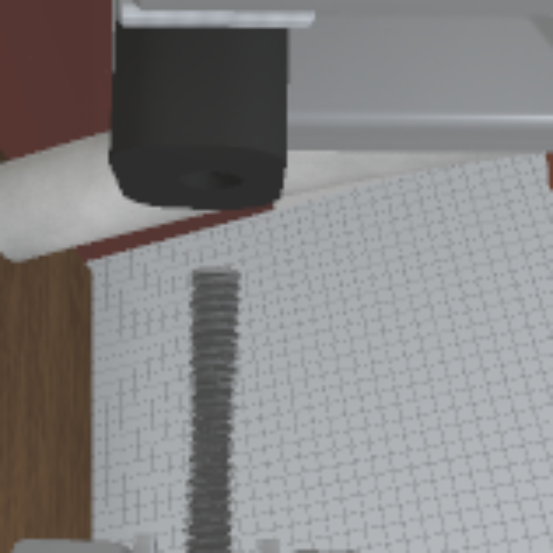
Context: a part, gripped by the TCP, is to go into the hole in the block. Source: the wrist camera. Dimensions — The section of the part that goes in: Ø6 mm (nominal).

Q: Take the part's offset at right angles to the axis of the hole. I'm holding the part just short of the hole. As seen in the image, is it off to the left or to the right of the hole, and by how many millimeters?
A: To the right, 1 mm

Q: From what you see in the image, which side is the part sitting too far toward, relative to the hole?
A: The right

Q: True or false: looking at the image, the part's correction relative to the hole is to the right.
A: False

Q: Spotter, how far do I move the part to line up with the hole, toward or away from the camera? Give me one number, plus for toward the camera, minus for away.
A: +11 mm

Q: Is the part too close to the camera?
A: No.

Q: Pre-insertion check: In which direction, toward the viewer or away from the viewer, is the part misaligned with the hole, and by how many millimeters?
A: Away from the viewer, 11 mm
